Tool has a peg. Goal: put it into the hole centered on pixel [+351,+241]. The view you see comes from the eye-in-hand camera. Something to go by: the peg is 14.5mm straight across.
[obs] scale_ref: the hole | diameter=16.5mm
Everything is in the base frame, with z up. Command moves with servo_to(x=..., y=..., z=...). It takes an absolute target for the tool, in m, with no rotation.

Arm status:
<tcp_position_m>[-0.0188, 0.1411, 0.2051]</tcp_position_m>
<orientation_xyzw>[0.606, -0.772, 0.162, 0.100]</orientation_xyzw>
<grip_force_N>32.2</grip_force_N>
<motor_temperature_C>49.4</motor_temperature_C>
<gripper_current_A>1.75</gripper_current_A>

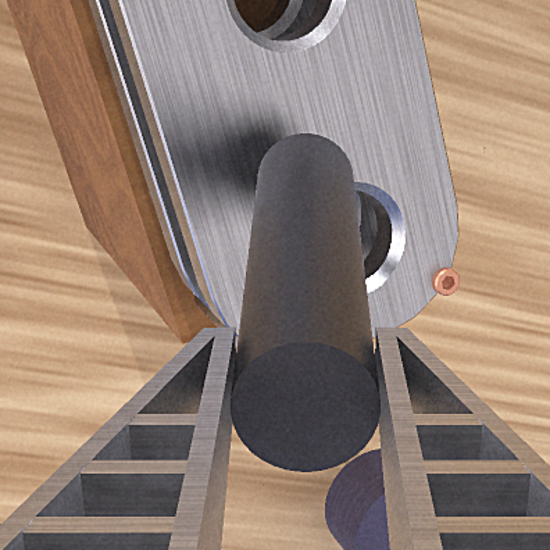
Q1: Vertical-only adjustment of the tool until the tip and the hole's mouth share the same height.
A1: servo_to(x=-0.0188, y=0.1411, z=0.1956)
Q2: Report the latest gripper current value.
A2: 1.75 A
